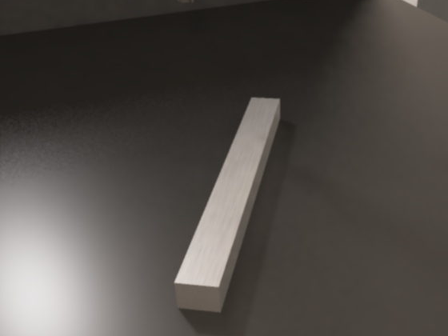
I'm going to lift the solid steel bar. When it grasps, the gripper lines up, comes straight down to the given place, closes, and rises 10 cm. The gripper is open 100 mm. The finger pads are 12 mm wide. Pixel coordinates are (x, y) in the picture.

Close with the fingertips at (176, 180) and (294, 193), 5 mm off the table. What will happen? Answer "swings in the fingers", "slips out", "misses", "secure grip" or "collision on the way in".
secure grip
